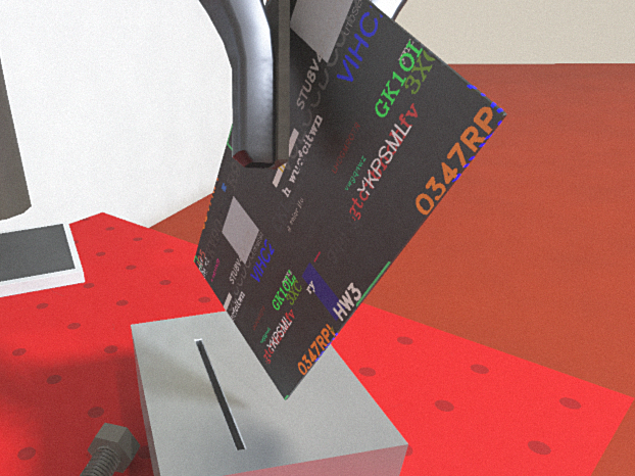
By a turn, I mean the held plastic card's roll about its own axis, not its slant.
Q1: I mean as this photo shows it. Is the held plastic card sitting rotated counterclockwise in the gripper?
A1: Yes

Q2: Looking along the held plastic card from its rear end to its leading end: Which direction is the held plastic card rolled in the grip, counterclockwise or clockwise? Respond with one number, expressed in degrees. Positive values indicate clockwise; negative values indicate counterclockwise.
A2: -19

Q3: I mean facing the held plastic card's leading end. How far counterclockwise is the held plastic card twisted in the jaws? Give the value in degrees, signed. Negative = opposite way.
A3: -19

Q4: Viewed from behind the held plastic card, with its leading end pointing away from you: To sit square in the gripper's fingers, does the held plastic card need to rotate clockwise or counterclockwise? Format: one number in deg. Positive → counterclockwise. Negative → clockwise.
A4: -19
